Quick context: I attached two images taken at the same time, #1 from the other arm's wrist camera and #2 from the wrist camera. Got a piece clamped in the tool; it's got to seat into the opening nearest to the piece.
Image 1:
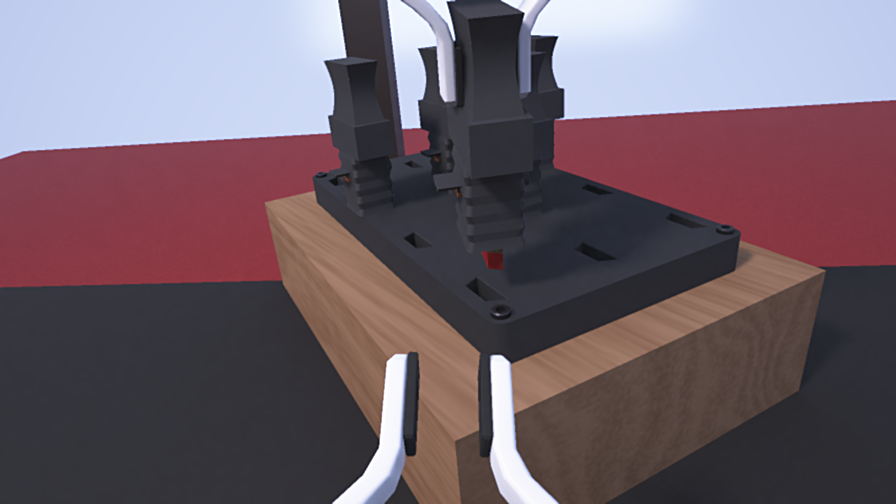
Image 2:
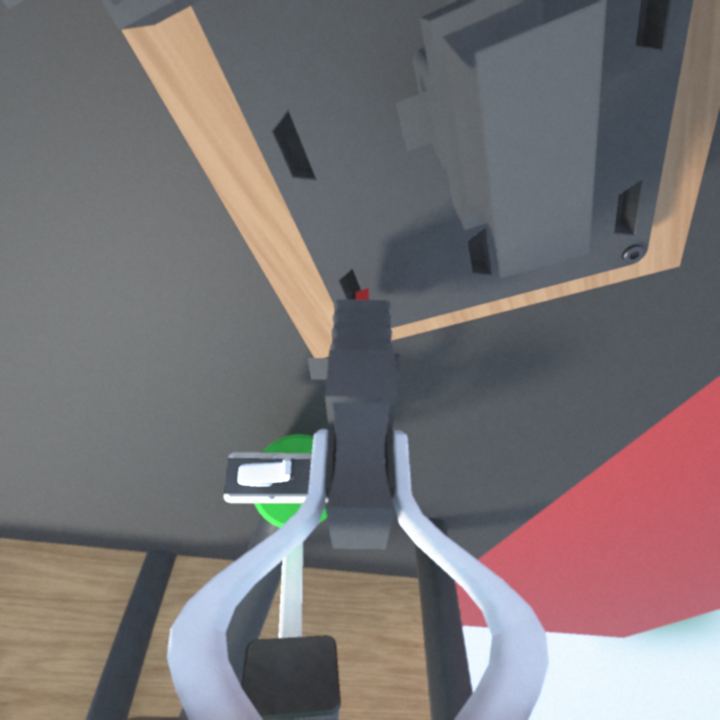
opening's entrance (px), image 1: (483, 289)
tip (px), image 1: (490, 258)
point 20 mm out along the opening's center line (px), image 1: (480, 237)
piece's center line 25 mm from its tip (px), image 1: (488, 193)
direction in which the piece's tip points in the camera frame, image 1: [0.07, 0.85, 0.52]
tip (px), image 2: (362, 304)
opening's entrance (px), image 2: (353, 292)
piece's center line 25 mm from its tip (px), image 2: (361, 354)
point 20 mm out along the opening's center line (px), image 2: (352, 323)
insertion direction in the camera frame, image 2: [0.00, -0.69, 0.73]
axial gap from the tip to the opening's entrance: 10.8 mm
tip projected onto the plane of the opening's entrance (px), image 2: (362, 288)
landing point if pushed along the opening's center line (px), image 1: (492, 285)
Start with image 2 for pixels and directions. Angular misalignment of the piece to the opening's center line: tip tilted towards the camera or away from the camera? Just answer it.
towards
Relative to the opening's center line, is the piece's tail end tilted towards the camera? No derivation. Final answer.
no
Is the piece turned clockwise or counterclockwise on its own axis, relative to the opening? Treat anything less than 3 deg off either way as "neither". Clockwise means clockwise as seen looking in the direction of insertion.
clockwise
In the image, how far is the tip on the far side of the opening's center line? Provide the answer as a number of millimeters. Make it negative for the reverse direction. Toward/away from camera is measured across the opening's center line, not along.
-2.0
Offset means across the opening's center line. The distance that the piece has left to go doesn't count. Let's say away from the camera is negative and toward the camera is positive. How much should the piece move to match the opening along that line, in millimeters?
-2.0 mm
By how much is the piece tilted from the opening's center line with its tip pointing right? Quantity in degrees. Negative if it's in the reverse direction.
0
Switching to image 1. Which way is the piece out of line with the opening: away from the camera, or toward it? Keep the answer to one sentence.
It is out of line away from the camera.
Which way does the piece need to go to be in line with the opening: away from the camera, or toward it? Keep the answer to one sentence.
It needs to go toward the camera.
